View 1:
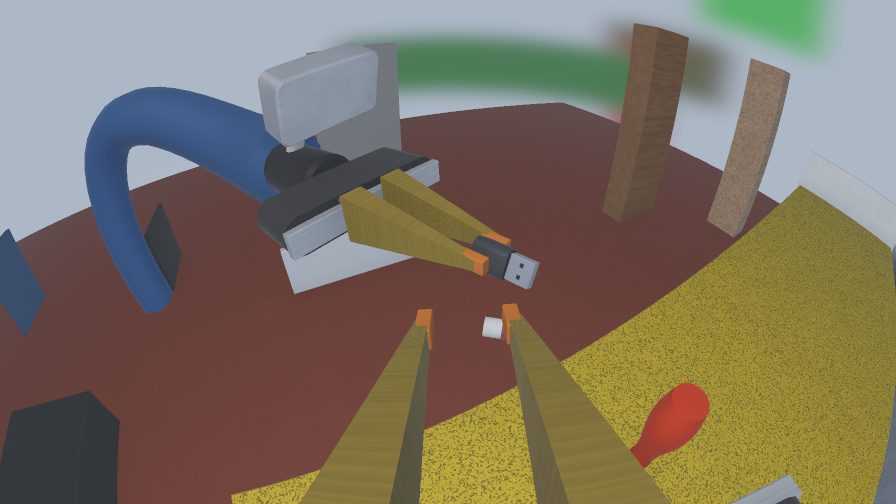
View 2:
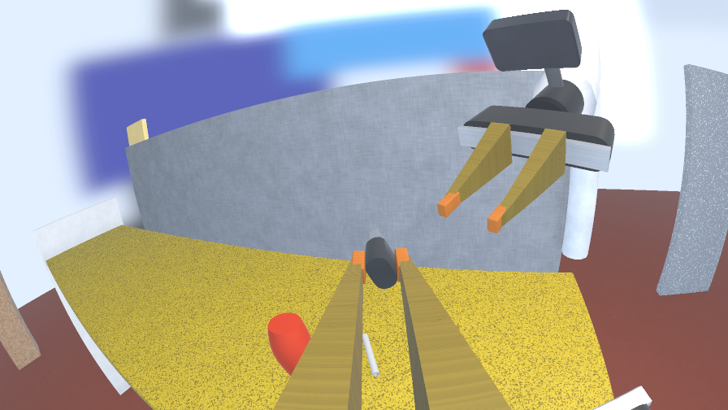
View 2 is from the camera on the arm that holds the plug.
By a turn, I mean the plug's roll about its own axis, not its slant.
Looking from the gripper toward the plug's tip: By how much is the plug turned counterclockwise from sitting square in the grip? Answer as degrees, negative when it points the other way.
26.5

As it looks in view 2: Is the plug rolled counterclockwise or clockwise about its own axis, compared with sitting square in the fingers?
counterclockwise

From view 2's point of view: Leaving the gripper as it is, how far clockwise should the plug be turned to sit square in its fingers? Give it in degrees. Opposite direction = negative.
26.5
